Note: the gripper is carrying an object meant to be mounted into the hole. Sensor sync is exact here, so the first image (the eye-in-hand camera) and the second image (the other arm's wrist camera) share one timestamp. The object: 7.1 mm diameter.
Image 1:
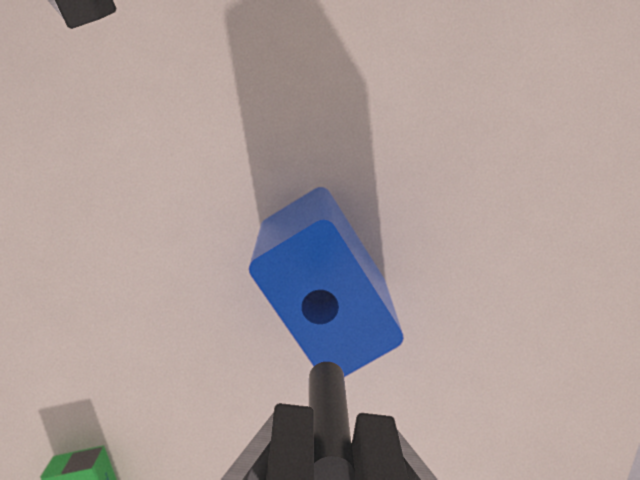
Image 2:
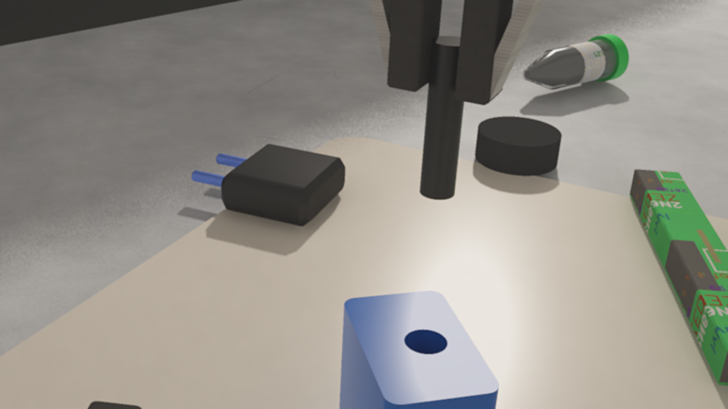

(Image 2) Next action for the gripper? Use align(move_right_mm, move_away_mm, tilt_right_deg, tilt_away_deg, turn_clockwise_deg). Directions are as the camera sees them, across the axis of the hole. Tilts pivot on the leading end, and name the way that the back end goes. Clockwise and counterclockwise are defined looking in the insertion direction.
align(0.6, -0.7, 0, 0, 0)

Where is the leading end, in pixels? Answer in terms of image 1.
(326, 377)

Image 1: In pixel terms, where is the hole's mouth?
(320, 307)

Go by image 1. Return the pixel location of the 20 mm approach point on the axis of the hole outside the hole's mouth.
(321, 341)

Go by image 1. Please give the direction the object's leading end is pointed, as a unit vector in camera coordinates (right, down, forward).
[-0.02, -0.28, 0.96]

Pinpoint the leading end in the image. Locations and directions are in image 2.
(437, 192)

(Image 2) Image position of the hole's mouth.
(425, 341)

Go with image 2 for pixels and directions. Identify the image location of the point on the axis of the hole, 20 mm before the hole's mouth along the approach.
(433, 261)

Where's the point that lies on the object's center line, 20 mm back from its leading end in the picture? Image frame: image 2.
(445, 97)

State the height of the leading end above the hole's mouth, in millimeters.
36

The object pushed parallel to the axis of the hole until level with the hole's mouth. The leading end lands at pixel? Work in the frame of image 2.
(423, 339)

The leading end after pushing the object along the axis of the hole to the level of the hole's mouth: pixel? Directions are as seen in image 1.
(322, 309)

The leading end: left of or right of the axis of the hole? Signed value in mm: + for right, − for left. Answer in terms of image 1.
1

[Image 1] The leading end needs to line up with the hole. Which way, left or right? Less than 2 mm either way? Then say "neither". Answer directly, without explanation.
neither
